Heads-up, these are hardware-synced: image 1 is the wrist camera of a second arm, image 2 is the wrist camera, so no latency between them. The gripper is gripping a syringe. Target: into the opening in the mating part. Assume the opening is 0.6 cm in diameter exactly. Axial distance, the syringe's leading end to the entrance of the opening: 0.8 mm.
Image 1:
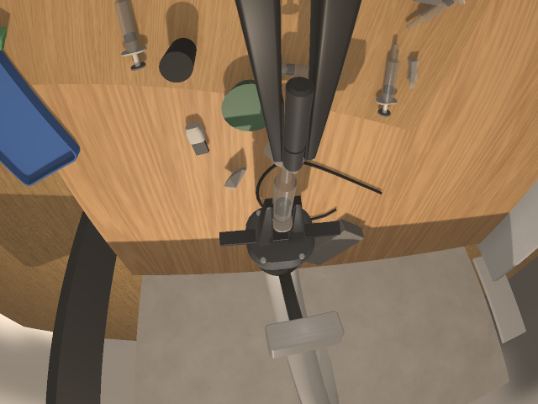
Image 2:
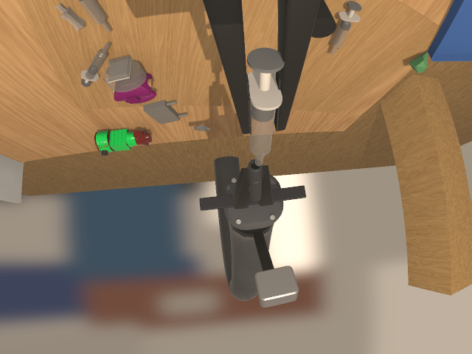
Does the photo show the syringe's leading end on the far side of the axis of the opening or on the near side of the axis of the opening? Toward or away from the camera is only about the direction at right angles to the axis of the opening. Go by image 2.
Far side

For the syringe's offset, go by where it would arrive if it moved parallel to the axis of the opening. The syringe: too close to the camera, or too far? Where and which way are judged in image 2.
Too far

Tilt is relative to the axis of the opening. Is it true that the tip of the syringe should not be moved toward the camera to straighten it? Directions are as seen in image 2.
No

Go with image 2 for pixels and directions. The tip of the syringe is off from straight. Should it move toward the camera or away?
toward

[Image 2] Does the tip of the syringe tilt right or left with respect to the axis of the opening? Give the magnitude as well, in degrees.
Left, 2°

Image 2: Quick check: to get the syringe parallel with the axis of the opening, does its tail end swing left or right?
Left
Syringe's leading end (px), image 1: [287, 163]
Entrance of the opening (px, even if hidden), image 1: [292, 163]
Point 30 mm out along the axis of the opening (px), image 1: [290, 190]
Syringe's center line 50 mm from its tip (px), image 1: [282, 206]
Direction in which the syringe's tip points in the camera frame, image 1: [0.00, -0.40, -0.92]
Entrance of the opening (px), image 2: [255, 164]
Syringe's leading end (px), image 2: [258, 163]
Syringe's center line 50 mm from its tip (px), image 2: [262, 108]
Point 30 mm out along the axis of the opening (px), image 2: [254, 135]
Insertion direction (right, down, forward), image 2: [0.07, 0.47, 0.88]
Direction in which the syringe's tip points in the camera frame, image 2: [0.04, 0.44, 0.90]
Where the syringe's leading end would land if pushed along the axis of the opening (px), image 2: [258, 163]
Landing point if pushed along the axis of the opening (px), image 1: [287, 162]

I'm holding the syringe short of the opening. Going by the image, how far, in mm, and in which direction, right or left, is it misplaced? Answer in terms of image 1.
2.3 mm, left

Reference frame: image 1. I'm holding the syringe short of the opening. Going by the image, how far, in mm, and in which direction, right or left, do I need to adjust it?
2.3 mm, right
